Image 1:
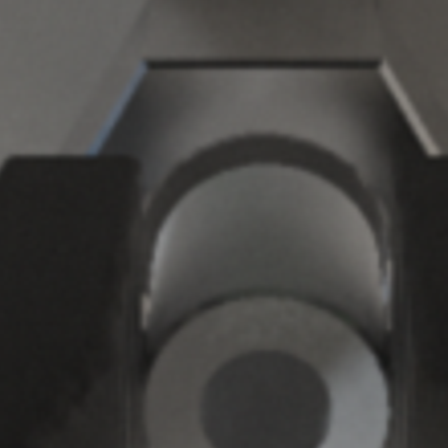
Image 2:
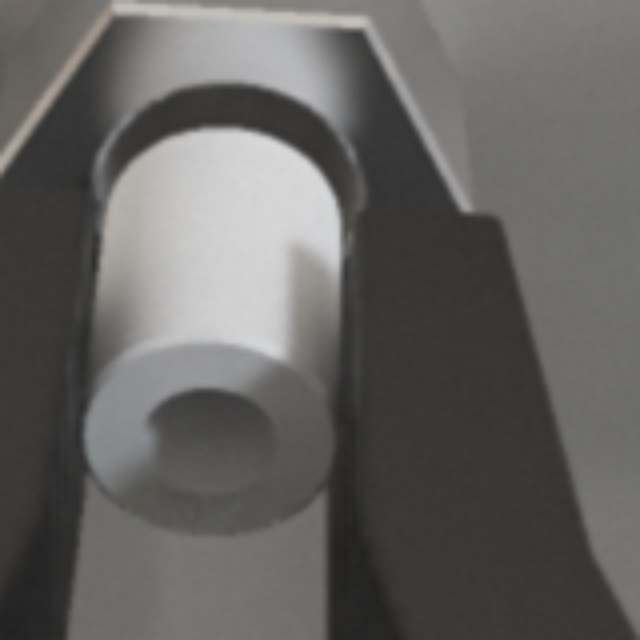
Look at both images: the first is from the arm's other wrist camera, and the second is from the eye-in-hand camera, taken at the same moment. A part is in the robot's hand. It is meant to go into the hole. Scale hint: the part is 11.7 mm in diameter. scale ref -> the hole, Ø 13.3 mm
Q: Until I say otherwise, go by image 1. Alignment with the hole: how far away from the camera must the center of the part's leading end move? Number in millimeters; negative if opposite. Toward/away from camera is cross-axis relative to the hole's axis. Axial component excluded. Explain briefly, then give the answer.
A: Image 1: leading end at (266, 271), hole at (262, 257)
Image 2: leading end at (222, 228), hole at (227, 200)
Let g be the gap along the axis, d the offset away from image 1's camera, and s the offset to the right in image 1
s ≈ 0.2 mm
In image 1 it looks 0.7 mm out along the axis: 0.37 g + 0.93 d = 0.7
In image 2 it looks 1.4 mm out along the axis: 0.55 g - 0.84 d - 0.01 s = 1.4
Solving: g = 2.3 mm, d = -0.2 mm
=> +0.2
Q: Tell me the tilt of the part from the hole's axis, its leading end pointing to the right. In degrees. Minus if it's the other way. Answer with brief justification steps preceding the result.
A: Leading end at (266, 271)
10 mm back along its center line: (266, 350)
If it were straight, that would be at (265, 351)
The difference has a component of 0.2 px to the right
At about 20.89 px/mm, that's 0.2 / 20.89 = 0.0 mm
Its tail end leans asin(0.0 / 10) = 0° that way
=> 0
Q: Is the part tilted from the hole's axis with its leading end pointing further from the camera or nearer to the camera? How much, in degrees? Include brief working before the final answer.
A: If it were straight, the part would be seen about 22° from end-on
It's seen about 22° from end-on
Its tail end leans 22 - 22 = 0°
=> 0°
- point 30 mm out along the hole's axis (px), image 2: (203, 609)
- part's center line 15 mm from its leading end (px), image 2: (210, 416)
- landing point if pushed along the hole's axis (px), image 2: (224, 203)
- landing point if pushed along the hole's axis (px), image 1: (266, 254)
